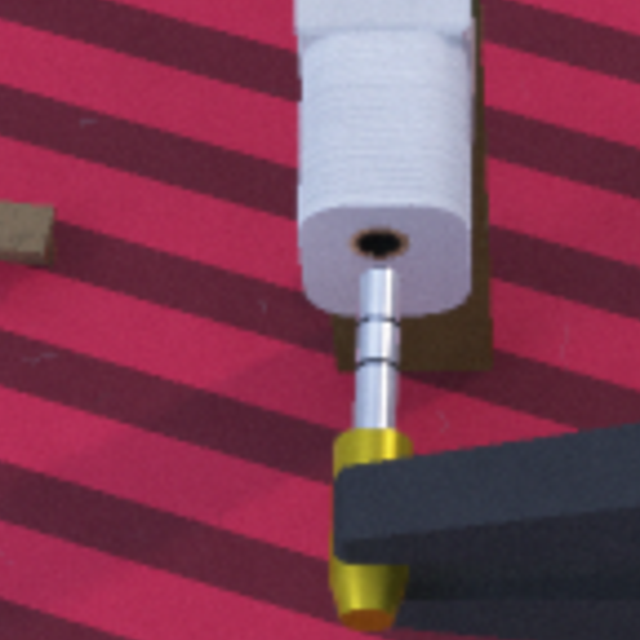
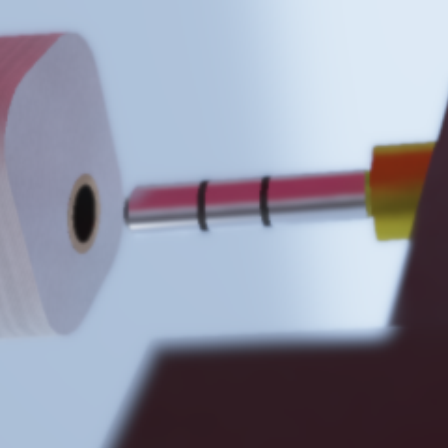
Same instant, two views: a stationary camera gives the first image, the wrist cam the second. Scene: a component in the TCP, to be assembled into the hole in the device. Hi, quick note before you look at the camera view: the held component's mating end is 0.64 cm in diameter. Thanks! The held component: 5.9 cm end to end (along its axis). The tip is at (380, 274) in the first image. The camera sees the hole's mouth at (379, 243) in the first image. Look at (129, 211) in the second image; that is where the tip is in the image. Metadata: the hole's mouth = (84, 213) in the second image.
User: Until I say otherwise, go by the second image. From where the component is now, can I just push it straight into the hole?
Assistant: Yes. It's lined up and straight, so push it straight in.

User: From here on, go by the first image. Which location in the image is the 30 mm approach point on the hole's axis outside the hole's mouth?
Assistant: (377, 412)

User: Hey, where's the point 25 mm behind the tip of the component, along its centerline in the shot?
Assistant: (375, 417)

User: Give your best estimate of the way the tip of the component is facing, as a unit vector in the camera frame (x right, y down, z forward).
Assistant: [0.00, -0.81, 0.59]

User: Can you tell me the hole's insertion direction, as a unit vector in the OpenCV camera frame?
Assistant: [-0.02, -0.81, 0.59]

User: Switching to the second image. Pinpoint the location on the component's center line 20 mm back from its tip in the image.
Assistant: (293, 199)

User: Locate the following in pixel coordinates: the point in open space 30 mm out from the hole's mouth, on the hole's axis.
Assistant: (328, 198)

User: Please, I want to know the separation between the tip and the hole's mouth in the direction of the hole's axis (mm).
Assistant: 6

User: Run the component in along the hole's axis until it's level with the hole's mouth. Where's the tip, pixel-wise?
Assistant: (83, 214)

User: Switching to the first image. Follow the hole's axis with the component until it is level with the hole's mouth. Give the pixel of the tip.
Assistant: (380, 243)
